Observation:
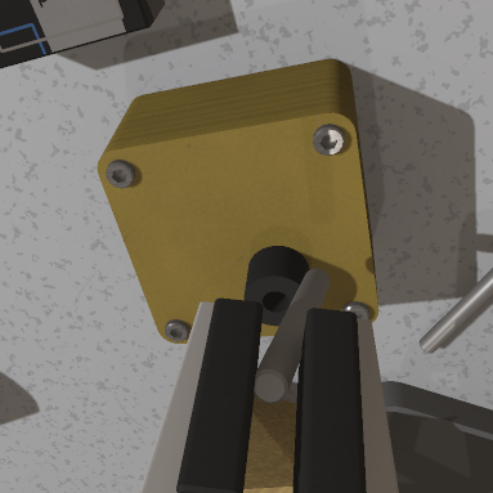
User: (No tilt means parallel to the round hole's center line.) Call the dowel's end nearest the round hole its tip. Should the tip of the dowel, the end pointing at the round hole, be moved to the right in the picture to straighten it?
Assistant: No
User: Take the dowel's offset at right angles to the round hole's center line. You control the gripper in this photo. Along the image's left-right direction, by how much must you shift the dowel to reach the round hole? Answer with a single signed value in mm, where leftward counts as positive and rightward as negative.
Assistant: +8.7 mm
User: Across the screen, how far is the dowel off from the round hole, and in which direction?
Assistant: 8.7 mm to the right
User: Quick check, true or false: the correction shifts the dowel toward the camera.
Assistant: False
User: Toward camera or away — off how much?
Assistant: 8.7 mm toward the camera.
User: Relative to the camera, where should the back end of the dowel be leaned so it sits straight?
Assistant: Away from the camera
